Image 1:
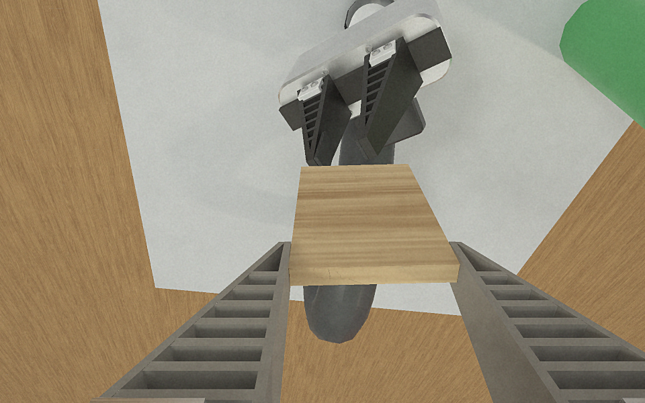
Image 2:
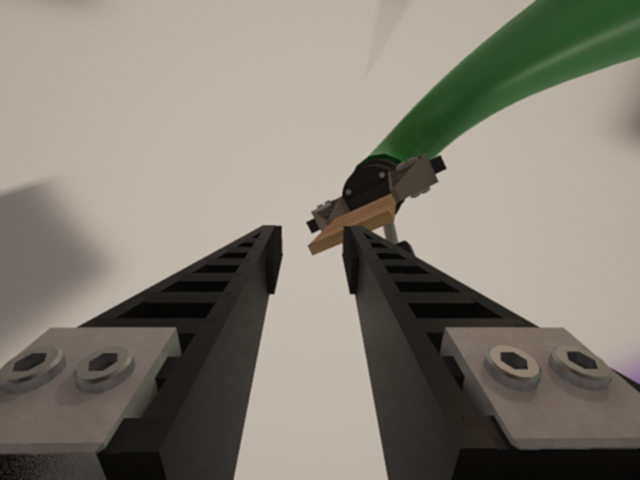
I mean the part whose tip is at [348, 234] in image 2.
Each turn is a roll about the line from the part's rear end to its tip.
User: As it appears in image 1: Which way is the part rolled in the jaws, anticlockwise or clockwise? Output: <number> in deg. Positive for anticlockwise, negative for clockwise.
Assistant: 2
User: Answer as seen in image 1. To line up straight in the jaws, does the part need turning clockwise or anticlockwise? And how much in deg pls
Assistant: Clockwise, 2°
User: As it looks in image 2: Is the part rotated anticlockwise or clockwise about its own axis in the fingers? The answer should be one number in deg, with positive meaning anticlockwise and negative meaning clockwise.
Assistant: -2
